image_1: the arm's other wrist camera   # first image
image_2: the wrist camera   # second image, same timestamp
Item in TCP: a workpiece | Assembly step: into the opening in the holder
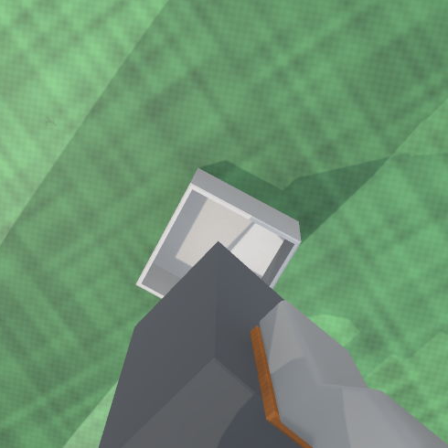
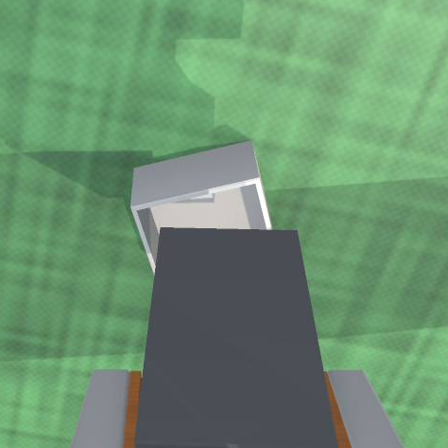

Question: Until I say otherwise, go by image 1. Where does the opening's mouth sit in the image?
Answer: (216, 264)
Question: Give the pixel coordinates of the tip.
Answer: (221, 324)
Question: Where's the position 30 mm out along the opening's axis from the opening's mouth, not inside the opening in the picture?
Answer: (206, 304)
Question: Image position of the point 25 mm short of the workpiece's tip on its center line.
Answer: (221, 371)
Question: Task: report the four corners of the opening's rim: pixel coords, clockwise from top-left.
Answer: (192, 189), (294, 244), (239, 336), (141, 283)
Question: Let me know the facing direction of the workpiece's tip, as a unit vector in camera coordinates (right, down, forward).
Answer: [0.09, -0.24, 0.97]
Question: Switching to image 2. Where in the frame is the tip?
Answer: (226, 284)
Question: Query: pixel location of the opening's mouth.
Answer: (209, 245)
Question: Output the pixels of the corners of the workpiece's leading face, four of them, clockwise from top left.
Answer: (160, 226), (297, 229), (287, 337), (161, 333)
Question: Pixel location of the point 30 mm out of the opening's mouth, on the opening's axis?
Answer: (214, 319)
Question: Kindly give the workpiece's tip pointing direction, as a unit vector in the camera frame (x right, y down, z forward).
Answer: [0.07, -0.48, 0.88]
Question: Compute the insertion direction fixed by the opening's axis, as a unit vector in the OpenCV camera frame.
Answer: [0.02, -0.51, 0.86]
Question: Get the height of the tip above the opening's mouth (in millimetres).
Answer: 26 mm
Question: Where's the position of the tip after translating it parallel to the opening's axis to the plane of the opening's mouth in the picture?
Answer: (220, 223)
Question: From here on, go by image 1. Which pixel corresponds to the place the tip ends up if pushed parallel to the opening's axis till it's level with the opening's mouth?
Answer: (227, 287)
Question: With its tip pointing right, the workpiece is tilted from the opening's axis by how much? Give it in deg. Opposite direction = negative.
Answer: -4
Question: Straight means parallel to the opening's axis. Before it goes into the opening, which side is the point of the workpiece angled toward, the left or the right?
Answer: It's angled toward the left.
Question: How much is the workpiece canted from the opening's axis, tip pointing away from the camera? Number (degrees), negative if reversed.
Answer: 1
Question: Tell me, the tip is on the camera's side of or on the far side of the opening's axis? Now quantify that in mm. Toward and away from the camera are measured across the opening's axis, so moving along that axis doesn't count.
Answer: far side, 6 mm
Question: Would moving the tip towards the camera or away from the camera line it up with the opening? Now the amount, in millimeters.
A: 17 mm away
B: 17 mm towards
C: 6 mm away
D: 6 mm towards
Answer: D
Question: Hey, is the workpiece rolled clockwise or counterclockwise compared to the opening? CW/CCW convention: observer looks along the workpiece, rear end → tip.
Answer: clockwise
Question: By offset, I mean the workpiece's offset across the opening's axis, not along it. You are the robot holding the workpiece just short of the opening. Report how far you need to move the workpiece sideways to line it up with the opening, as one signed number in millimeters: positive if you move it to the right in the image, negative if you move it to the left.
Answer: -5 mm
